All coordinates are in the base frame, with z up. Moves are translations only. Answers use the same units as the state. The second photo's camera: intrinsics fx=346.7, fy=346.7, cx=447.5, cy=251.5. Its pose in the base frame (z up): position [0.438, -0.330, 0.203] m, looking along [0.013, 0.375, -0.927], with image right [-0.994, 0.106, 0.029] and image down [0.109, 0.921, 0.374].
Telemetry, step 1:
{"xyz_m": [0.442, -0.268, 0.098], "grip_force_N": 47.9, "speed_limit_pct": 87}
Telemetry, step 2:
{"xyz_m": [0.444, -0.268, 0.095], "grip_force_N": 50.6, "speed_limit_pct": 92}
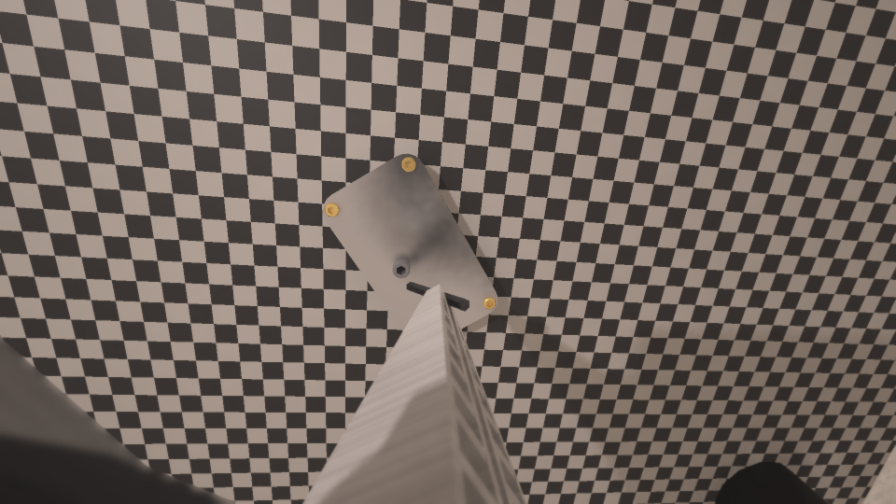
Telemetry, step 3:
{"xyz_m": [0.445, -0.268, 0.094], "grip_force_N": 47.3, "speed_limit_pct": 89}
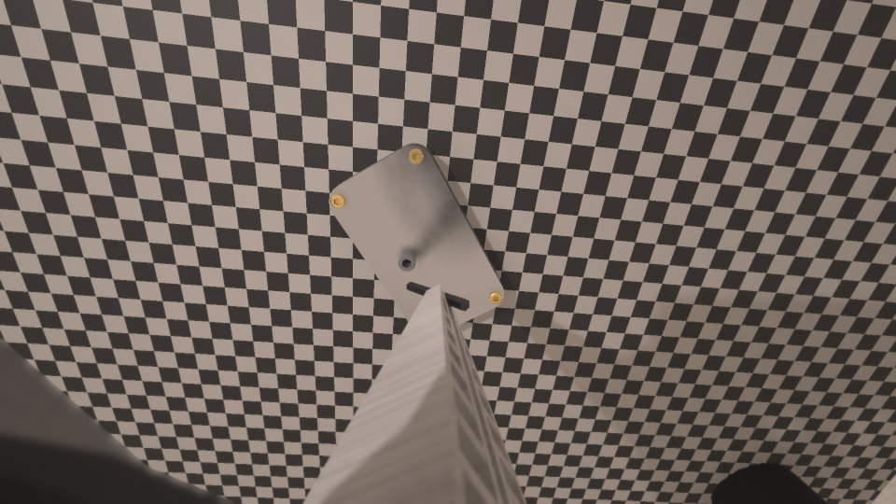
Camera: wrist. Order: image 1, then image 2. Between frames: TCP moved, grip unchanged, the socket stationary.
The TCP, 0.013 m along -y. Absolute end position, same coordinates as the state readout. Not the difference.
[0.445, -0.281, 0.094]
